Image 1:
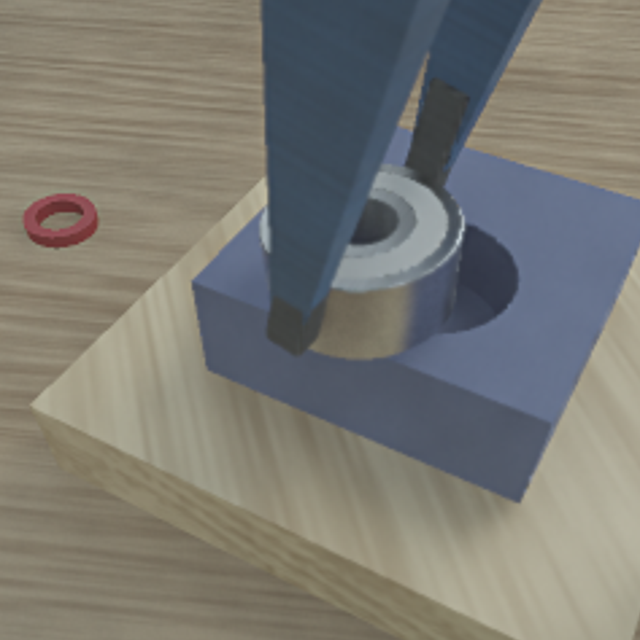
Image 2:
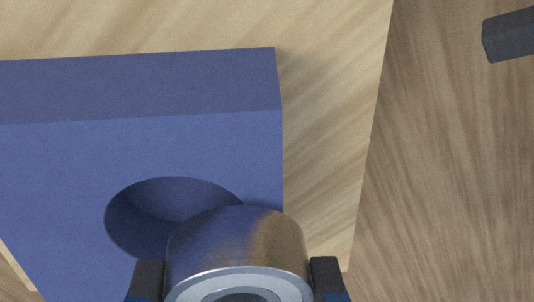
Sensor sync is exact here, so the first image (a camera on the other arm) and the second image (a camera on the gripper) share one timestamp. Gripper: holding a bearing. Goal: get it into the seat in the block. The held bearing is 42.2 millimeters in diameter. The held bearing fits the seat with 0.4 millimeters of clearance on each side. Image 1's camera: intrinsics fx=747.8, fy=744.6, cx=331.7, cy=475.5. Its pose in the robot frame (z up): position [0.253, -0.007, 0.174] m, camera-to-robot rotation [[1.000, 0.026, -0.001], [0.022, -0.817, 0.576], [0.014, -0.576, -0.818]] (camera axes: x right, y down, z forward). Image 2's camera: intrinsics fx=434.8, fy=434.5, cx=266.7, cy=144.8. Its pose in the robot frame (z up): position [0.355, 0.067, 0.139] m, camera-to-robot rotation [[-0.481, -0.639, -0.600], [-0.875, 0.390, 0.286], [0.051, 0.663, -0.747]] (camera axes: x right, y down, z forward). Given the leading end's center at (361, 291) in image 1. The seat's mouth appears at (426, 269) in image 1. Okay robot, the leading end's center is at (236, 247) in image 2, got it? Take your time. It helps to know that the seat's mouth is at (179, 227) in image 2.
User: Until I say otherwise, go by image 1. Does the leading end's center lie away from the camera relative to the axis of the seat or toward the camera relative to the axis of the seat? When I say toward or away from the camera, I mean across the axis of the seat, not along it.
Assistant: Toward

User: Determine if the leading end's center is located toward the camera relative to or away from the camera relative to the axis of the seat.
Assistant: Toward

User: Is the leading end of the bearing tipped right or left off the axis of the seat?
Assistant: Right

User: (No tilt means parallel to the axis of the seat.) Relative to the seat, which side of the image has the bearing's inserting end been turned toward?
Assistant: Right

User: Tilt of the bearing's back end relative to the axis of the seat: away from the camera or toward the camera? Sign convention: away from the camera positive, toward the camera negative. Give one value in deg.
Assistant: -1
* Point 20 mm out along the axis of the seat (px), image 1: (437, 195)
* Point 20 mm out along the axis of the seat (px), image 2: (172, 288)
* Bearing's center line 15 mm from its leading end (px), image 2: (238, 293)
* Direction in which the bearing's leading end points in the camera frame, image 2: [-0.09, -0.70, 0.71]
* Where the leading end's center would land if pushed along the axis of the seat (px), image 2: (236, 242)
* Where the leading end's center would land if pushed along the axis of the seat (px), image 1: (361, 297)
